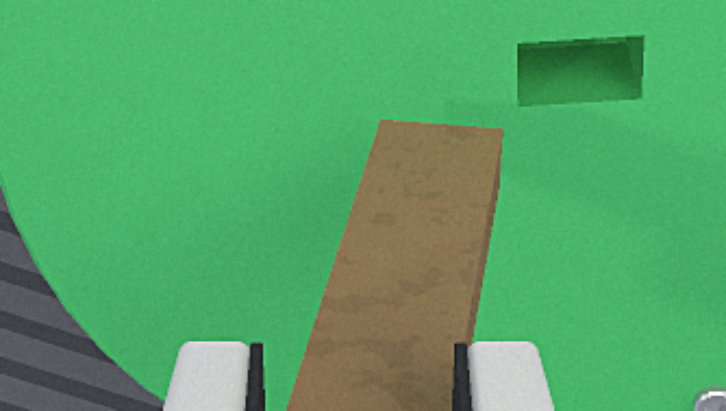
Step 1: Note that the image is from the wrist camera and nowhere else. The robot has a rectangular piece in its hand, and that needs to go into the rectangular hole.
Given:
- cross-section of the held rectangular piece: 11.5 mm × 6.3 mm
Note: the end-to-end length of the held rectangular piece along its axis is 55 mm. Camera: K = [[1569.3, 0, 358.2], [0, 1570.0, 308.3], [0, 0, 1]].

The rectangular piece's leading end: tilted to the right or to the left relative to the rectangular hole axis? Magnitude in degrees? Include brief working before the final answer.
Leading end at [440, 151]
30 mm back along its center line: [396, 332]
If it were straight, that would be at [456, 353]
The difference has a component of 55.6 px to the left
At about 12.68 px/mm, that's 55.6 / 12.68 = 4.4 mm
Its back end leans asin(4.4 / 30) = 8° that way, so its leading end points to the right
Answer: 8 degrees right

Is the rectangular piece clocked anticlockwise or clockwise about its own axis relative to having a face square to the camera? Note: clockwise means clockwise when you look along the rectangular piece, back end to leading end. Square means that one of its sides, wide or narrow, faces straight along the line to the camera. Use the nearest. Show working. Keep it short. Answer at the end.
Across its leading end, its midline runs from [385, 147] to [497, 156]
Square to the camera, that would run from [386, 138] to [495, 165]
So it's rolled about 10° anticlockwise
Answer: Anticlockwise

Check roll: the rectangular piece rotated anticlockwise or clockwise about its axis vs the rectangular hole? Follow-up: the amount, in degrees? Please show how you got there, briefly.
Across its leading end, its midline runs from [385, 147] to [497, 156]
Matched to the rectangular hole, that would run from [385, 150] to [497, 152]
So it's rolled about 4° clockwise
Answer: 4 degrees clockwise

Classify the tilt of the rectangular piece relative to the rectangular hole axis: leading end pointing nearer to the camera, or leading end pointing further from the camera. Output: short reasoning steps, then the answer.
Leading end at [440, 151]
30 mm back along its center line: [396, 332]
If it were straight, that would be at [456, 353]
The difference has a component of 25.7 px nearer to the camera
At about 9.94 px/mm, that's 25.7 / 9.94 = 2.6 mm
Its back end leans asin(2.6 / 30) = 5° that way, so its leading end points further from the camera
Answer: Further

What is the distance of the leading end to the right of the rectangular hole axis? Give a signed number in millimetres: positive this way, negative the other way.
-14.2

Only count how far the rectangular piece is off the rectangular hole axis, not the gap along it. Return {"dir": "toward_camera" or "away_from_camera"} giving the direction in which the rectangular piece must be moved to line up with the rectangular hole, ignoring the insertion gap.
{"dir": "toward_camera"}

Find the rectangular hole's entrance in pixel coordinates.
[580, 71]

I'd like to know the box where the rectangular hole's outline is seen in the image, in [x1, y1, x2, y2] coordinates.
[517, 35, 644, 106]

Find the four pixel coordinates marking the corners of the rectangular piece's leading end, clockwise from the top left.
[385, 121], [498, 130], [495, 181], [384, 172]

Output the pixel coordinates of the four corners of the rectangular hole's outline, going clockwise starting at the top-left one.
[517, 43], [644, 35], [641, 99], [517, 106]

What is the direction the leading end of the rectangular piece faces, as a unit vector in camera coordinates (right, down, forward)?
[0.16, -0.56, 0.82]

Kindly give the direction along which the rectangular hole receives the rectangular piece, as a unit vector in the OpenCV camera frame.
[0.00, -0.61, 0.79]

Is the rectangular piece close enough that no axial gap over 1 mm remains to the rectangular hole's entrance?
No

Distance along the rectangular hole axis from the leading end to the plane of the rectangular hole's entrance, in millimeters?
8.6 mm

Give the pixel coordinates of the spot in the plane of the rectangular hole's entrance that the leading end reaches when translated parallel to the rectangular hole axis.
[437, 105]
